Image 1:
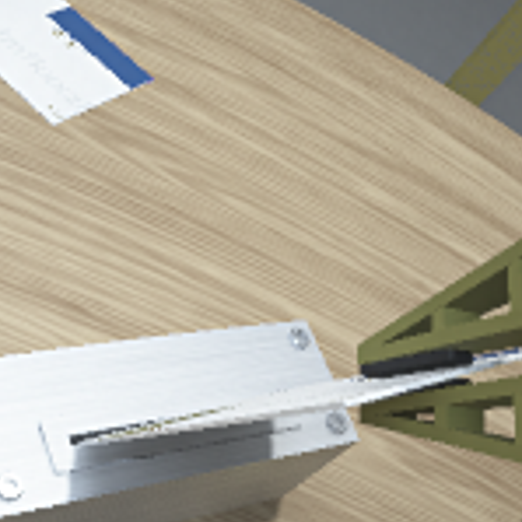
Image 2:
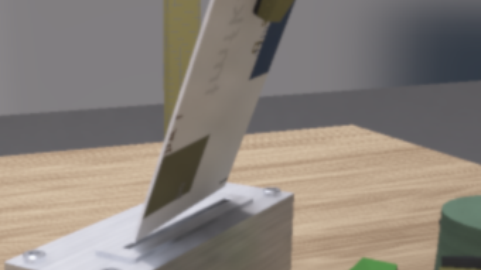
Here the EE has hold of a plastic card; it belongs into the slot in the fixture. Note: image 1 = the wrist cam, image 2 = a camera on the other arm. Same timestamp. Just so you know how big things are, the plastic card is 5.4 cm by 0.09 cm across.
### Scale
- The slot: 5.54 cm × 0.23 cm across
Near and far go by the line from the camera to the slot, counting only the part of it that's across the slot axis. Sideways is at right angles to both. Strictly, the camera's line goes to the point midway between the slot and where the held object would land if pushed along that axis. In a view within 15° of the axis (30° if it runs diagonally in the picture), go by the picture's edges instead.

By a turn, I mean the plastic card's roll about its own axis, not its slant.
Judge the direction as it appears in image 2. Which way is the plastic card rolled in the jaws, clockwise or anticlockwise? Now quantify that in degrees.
Anticlockwise, 16.0 degrees
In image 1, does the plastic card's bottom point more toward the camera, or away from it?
Away
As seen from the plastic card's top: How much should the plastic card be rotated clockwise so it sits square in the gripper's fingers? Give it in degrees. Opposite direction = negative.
+16.0
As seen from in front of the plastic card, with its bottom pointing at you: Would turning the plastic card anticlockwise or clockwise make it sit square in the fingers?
Anticlockwise
